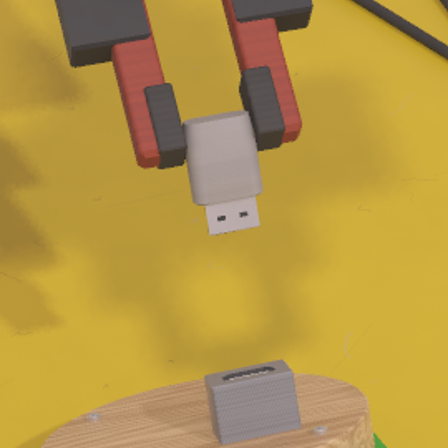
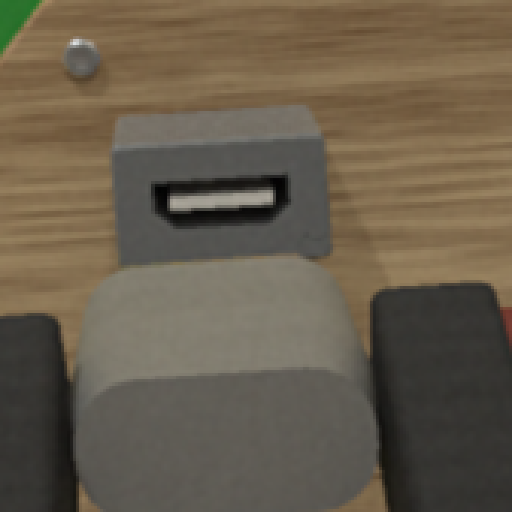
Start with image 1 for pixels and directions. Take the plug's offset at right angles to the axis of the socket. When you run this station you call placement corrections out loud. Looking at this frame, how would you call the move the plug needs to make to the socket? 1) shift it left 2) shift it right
1
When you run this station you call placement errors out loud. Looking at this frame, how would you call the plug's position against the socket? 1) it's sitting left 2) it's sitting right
2
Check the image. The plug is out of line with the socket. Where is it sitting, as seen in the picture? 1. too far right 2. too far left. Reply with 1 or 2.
1
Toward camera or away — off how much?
3.2 mm toward the camera.
